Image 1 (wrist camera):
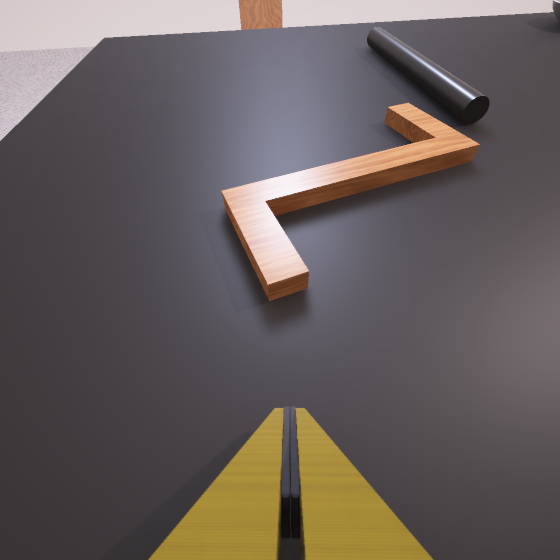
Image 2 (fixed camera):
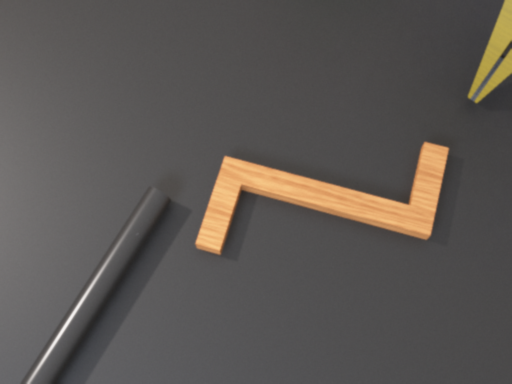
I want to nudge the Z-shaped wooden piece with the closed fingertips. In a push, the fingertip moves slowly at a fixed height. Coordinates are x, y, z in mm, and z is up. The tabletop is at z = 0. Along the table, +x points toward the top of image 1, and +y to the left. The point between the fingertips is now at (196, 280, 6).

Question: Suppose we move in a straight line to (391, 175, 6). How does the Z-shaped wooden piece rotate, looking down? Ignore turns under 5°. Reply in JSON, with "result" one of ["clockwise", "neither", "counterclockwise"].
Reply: {"result": "counterclockwise"}
